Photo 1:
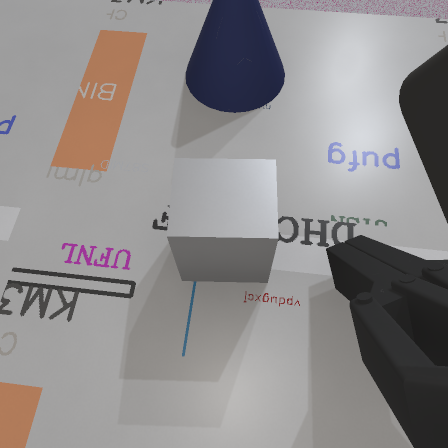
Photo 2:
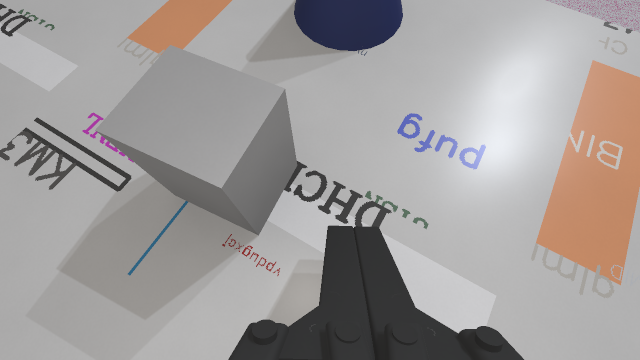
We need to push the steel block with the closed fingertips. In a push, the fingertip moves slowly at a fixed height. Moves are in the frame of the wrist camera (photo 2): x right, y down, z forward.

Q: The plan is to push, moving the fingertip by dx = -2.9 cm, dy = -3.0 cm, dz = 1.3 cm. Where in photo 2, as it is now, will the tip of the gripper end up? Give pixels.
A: [273, 166]

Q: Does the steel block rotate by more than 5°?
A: Yes
